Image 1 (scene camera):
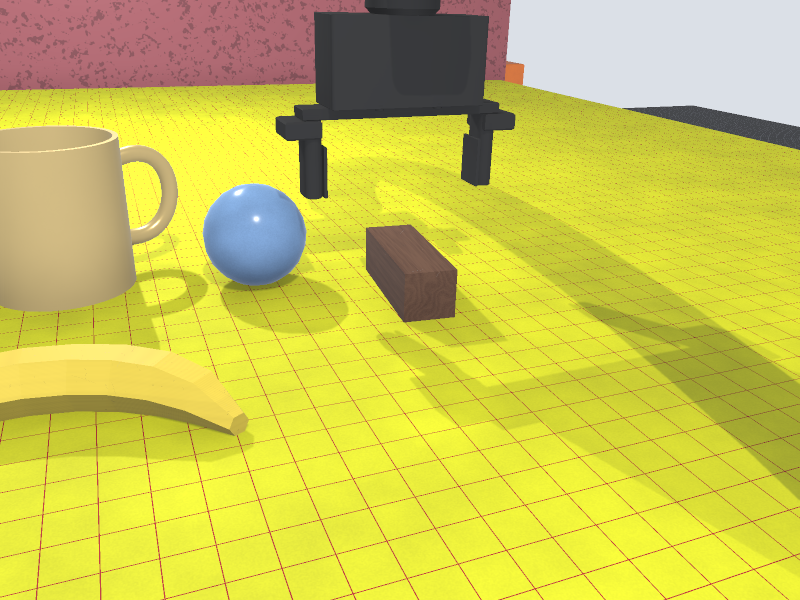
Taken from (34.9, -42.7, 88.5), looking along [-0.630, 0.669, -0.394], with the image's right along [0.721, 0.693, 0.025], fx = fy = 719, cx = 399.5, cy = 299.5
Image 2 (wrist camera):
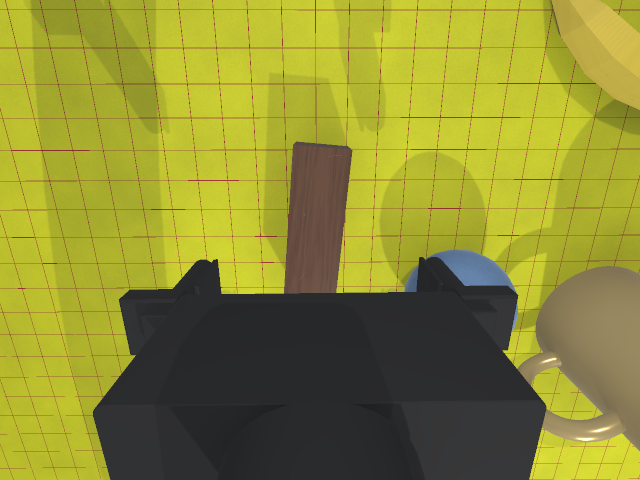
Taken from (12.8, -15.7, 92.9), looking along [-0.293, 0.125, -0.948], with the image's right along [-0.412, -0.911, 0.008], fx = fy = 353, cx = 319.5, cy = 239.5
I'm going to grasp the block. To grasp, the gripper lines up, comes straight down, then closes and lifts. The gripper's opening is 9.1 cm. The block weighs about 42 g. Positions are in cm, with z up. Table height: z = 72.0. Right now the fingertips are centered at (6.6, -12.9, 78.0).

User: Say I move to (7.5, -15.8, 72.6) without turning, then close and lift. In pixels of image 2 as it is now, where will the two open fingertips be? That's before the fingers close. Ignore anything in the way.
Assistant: (278, 207) and (432, 206)

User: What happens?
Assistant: It's held firmly, and lifts cleanly.

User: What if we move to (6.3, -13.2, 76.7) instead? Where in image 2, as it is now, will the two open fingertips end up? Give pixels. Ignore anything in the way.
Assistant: (233, 270) and (417, 268)

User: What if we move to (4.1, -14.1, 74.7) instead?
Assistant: (274, 281) and (435, 279)

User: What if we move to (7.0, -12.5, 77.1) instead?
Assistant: (213, 266) and (401, 264)

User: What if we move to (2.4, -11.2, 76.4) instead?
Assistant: (237, 341) and (404, 339)
